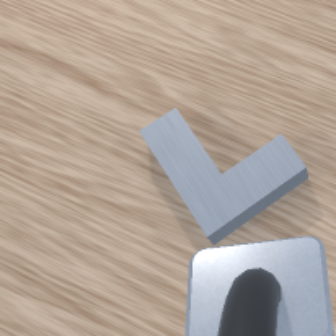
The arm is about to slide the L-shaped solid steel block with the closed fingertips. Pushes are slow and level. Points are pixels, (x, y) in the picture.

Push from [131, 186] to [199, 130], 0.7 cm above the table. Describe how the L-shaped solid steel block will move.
It slides, and turns clockwise by about 40° (seen from above).
